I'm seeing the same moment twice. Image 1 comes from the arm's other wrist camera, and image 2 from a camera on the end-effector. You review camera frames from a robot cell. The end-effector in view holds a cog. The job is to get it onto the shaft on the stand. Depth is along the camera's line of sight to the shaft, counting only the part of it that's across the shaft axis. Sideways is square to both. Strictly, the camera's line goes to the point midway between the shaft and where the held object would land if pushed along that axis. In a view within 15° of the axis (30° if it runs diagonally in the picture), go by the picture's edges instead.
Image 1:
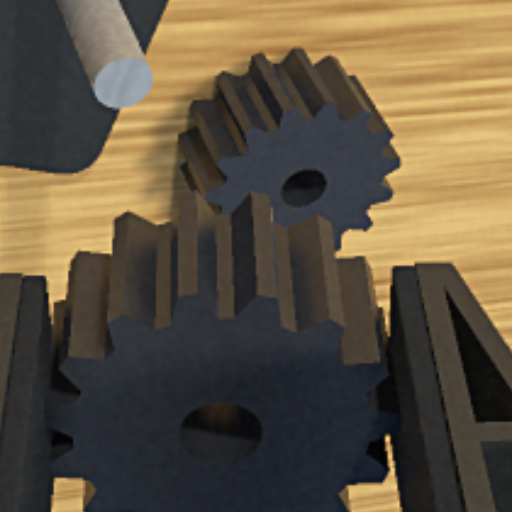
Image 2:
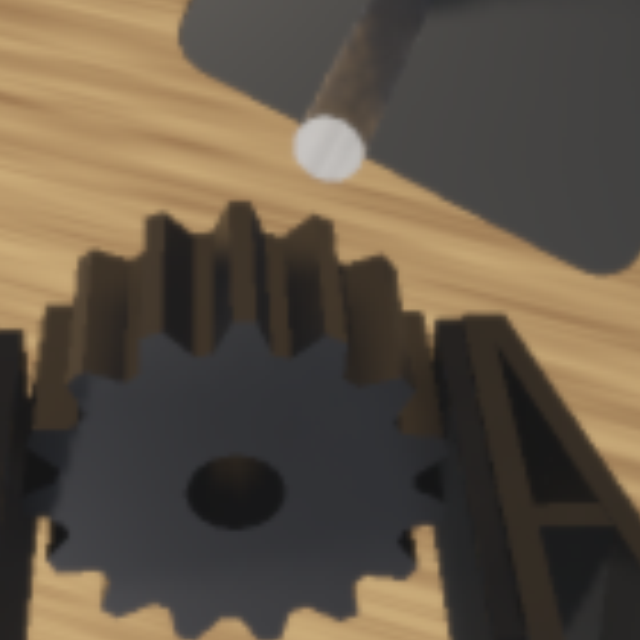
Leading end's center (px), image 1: (218, 324)
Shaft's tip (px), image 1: (123, 83)
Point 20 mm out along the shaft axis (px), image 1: (168, 186)
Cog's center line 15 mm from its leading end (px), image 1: (220, 431)
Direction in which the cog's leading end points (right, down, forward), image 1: [0.00, -0.55, 0.84]
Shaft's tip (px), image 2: (328, 149)
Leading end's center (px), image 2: (232, 364)
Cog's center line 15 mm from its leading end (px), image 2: (235, 489)
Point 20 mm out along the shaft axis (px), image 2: (281, 244)
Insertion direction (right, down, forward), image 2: [0.28, -0.46, 0.84]
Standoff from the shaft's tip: 41.3 mm
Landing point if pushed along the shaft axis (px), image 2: (337, 144)
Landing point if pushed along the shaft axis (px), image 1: (116, 88)

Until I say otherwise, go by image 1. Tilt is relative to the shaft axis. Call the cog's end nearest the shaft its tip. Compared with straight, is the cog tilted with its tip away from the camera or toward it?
It's tilted with its tip away from the camera.

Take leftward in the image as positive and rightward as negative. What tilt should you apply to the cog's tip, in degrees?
14°

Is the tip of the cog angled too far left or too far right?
Too far right
